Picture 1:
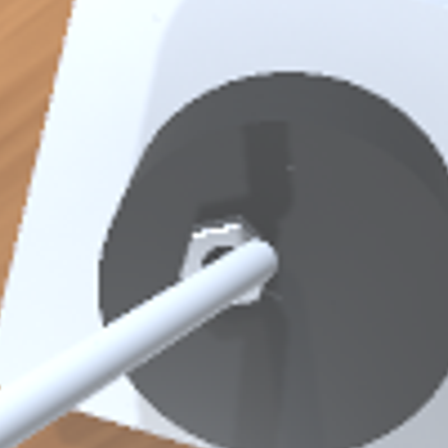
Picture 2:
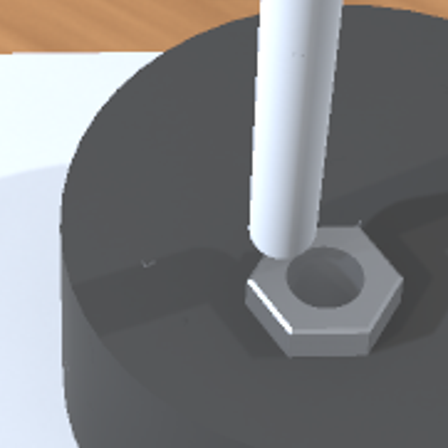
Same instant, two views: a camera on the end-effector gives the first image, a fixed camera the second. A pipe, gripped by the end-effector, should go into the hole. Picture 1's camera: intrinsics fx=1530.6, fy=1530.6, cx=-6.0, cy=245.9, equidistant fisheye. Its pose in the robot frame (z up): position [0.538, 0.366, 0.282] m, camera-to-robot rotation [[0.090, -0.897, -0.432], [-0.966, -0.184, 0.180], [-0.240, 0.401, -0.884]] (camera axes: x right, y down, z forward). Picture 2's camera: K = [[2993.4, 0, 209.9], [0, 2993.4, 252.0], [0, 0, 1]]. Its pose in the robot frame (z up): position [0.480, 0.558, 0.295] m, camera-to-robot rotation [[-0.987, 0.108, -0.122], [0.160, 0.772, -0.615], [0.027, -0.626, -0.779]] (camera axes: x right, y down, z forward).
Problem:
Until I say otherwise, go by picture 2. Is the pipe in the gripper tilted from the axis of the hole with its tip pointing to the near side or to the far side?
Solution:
Far side

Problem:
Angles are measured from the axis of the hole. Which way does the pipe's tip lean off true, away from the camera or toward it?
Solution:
Away

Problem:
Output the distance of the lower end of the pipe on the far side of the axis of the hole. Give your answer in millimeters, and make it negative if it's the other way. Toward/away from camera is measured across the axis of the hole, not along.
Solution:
3.9

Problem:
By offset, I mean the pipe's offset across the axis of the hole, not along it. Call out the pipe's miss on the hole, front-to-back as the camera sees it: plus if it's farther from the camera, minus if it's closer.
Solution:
+3.9 mm
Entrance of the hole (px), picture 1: (225, 268)
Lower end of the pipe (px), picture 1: (257, 260)
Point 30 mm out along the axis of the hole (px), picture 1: (203, 353)
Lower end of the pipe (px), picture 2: (282, 227)
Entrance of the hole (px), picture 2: (325, 277)
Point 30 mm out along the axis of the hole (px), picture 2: (343, 81)
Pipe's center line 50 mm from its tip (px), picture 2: (298, 39)
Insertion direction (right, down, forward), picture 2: [-0.03, 0.63, 0.78]
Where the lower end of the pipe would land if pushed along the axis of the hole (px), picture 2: (281, 243)
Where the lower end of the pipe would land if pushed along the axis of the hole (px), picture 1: (258, 254)

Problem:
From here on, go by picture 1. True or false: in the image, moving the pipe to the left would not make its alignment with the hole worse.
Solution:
True

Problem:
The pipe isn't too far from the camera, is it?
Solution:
No, it isn't.

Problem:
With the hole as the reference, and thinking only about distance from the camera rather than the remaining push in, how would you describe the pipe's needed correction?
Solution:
Further from the camera
